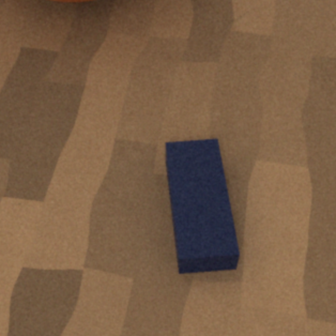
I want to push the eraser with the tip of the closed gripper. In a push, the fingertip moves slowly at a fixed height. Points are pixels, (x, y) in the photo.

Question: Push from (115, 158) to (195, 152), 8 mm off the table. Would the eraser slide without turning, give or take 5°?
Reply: No

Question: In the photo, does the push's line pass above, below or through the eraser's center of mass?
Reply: Above it

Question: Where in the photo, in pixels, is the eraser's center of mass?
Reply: (199, 202)

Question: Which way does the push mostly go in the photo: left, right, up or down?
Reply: right
